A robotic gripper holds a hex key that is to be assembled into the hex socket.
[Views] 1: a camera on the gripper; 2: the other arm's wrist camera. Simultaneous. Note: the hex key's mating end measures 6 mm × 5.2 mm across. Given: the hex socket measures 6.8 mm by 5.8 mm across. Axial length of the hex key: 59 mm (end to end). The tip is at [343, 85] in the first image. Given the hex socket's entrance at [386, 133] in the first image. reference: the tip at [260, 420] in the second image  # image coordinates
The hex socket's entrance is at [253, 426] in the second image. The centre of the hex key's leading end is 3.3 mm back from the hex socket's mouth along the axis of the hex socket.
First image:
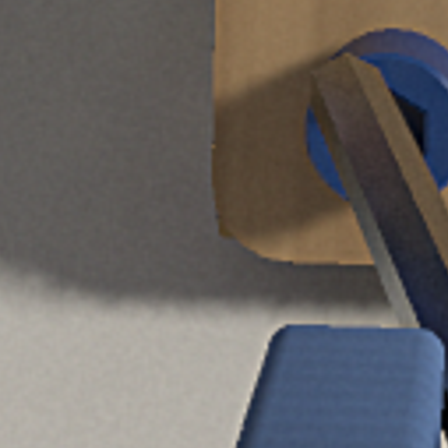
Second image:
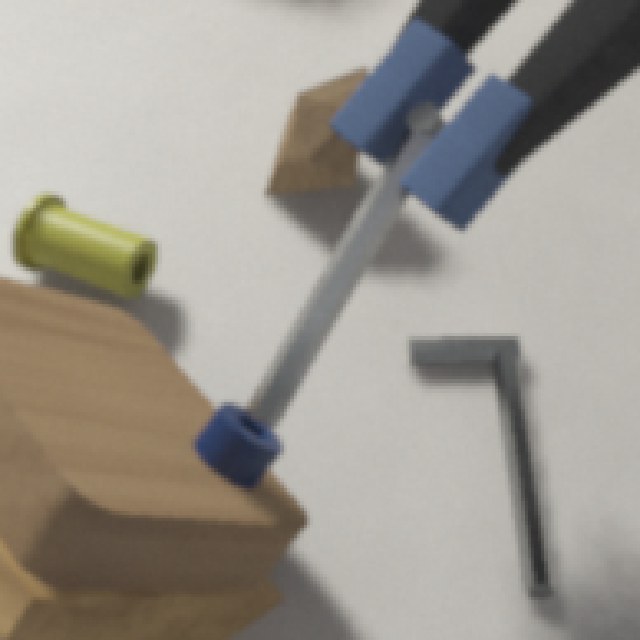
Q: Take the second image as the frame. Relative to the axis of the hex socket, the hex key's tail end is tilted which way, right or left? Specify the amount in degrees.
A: 9° left
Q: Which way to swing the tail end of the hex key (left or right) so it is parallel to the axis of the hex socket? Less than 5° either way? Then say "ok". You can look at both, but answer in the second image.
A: right
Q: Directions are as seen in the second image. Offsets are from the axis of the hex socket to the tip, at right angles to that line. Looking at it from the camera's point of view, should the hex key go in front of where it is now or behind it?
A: behind
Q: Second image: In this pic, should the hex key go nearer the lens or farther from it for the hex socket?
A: Farther
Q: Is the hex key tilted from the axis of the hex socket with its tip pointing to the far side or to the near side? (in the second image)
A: near side
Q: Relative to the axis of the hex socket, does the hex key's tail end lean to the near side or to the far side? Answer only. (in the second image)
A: far side
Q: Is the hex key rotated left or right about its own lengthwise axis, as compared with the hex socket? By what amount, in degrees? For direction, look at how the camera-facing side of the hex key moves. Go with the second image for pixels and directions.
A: 0°
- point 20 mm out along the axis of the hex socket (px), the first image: [365, 215]
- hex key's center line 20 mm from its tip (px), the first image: [395, 201]
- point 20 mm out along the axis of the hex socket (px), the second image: [326, 333]
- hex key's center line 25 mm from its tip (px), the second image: [336, 285]
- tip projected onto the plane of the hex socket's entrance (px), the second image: [248, 436]
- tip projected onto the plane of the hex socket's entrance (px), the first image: [347, 74]
